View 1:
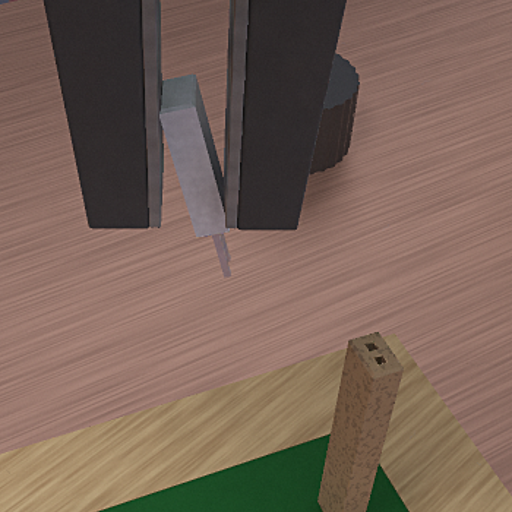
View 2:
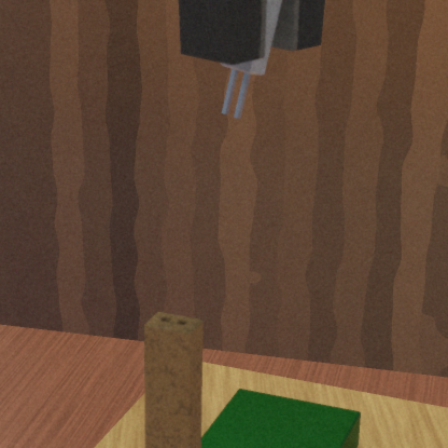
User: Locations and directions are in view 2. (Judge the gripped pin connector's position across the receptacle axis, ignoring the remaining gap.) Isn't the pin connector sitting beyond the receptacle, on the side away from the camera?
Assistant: Yes
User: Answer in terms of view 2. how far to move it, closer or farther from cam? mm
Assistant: closer, 21.8 mm
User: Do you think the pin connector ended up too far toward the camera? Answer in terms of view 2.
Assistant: No
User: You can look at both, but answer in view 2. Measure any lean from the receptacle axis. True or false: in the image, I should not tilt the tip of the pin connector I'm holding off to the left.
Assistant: True
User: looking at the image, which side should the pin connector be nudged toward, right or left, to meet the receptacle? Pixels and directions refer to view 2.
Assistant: left
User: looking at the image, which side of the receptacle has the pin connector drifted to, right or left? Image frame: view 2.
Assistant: right
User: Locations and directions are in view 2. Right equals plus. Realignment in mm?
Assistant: -8.1 mm
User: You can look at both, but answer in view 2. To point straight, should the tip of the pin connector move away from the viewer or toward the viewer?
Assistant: away
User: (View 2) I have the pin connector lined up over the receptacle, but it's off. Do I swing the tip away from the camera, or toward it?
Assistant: Away from the camera.
